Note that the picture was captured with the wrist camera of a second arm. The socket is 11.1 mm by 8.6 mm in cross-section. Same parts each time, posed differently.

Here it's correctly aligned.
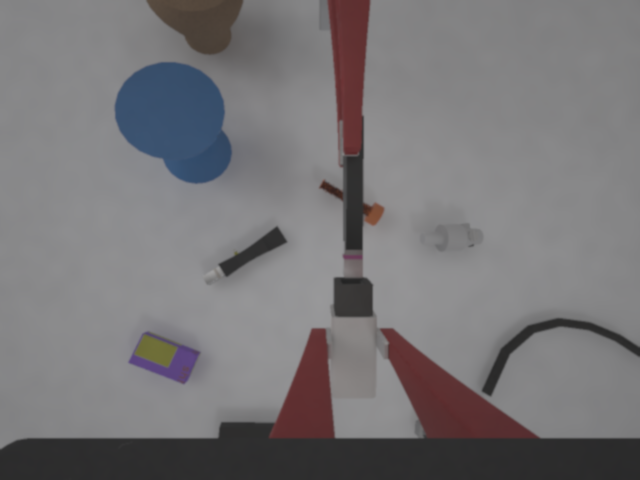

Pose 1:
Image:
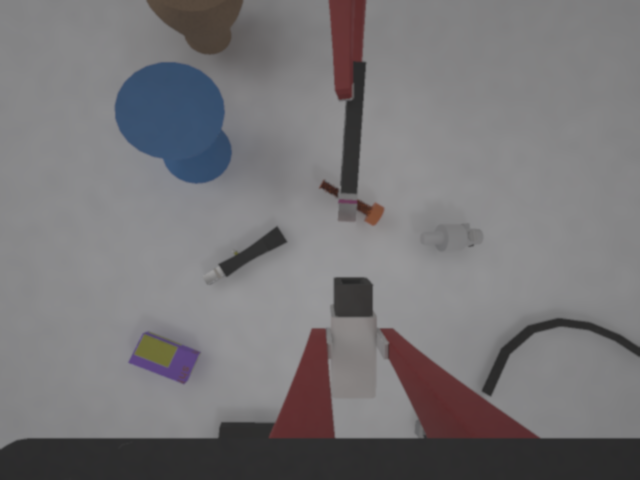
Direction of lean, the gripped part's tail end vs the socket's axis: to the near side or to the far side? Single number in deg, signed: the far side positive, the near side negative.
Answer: 0
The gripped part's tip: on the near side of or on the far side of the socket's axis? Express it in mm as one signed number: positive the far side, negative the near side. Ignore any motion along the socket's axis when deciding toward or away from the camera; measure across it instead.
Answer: 4
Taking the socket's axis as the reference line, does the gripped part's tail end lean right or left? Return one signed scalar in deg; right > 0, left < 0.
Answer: 4
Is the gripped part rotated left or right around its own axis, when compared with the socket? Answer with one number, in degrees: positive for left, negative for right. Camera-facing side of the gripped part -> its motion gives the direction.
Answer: 1
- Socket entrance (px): [352, 280]
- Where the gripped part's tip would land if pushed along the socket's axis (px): [345, 278]
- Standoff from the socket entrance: 24 mm

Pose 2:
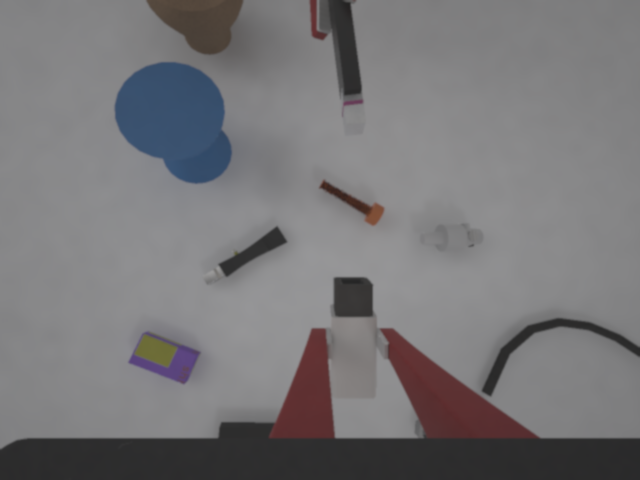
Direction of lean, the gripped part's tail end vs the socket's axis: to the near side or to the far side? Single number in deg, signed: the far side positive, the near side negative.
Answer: 8
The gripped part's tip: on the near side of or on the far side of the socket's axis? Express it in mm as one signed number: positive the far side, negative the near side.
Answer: -5
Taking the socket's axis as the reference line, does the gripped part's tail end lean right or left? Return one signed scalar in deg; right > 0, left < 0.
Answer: -7
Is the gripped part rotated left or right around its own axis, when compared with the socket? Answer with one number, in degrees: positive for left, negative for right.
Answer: 1
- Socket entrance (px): [352, 280]
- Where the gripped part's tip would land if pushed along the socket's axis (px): [354, 283]
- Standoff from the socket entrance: 59 mm

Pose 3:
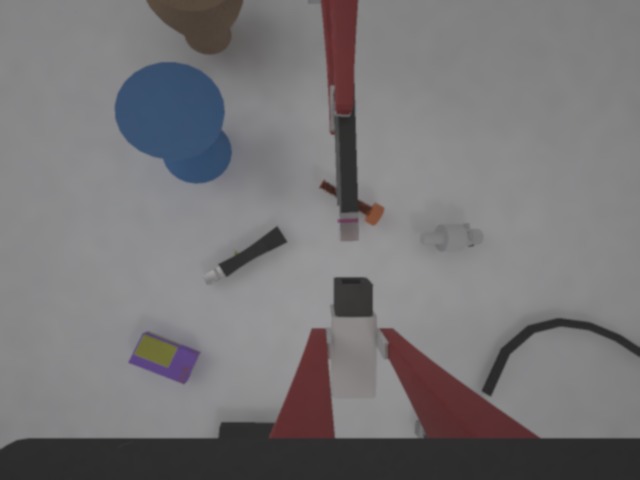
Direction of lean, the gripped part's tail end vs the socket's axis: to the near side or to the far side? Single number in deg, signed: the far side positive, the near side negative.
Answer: -1
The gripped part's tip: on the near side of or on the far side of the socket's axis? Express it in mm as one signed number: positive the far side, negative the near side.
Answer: 0
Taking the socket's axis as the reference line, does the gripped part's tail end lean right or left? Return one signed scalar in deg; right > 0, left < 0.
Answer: -2
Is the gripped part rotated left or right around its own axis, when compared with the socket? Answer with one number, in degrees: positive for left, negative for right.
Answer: -2
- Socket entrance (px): [352, 280]
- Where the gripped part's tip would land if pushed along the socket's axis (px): [348, 280]
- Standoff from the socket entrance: 16 mm

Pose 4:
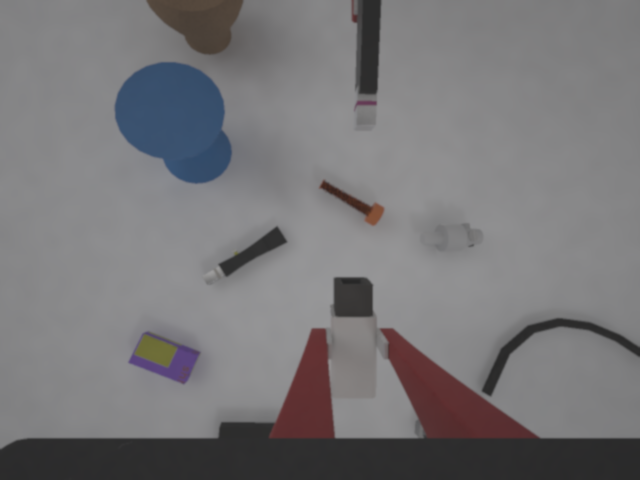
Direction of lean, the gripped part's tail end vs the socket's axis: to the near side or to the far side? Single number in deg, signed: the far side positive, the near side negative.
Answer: -6
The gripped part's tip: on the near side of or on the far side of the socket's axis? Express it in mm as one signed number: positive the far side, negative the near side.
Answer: -1
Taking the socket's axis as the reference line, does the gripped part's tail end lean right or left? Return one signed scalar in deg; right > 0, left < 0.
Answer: 2
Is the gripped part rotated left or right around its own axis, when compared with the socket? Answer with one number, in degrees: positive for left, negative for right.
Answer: 0
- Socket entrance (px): [352, 280]
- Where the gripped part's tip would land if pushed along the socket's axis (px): [363, 281]
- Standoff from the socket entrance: 61 mm

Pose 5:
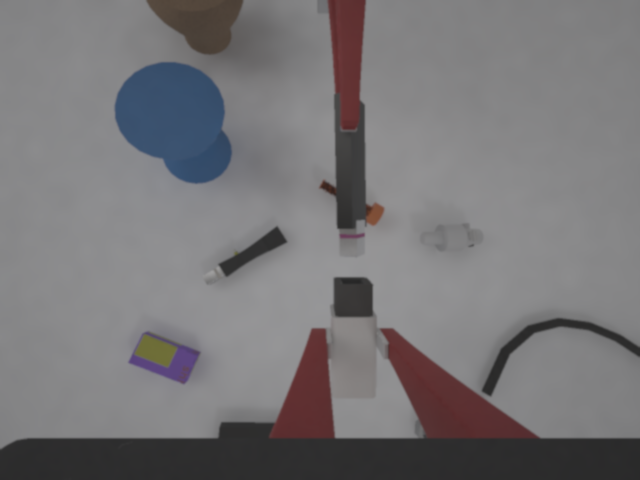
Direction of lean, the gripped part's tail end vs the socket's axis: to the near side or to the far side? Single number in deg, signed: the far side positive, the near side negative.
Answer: -2
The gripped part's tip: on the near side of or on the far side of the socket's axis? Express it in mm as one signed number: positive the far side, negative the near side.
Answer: 0
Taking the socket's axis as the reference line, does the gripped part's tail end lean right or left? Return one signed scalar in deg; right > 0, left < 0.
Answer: -1
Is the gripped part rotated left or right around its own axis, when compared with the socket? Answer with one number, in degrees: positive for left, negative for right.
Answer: 27
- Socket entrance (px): [352, 280]
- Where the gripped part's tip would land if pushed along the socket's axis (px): [352, 280]
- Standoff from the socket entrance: 10 mm

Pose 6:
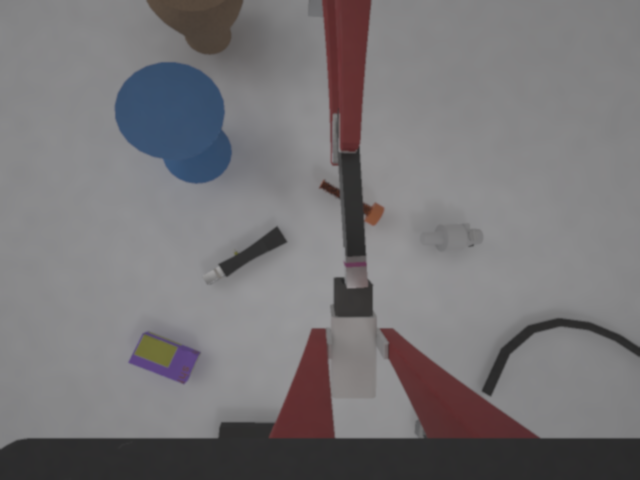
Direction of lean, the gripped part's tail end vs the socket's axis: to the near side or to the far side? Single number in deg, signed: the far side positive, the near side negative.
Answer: 1
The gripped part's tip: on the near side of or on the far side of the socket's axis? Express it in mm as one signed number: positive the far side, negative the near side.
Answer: -13
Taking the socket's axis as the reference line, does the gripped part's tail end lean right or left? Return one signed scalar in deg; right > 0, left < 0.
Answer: -4
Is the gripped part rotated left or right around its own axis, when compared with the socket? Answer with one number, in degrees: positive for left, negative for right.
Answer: 0
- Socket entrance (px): [352, 280]
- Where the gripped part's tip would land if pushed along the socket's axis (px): [356, 287]
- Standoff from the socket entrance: 1 mm

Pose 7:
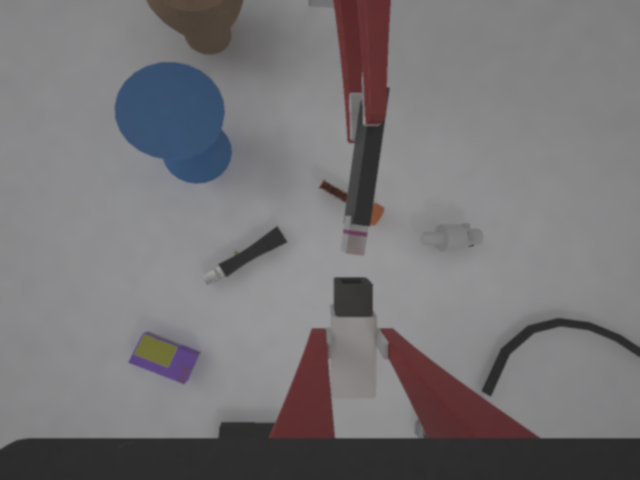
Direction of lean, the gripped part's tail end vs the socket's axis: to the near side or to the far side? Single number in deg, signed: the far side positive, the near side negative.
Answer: 1
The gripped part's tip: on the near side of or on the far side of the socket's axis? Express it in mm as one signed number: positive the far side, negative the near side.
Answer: -4
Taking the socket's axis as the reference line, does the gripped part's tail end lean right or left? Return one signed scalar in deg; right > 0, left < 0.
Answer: 8
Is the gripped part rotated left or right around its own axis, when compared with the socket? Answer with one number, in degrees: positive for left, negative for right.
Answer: -8
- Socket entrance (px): [352, 280]
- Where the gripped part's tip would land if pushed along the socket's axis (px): [351, 282]
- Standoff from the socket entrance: 12 mm
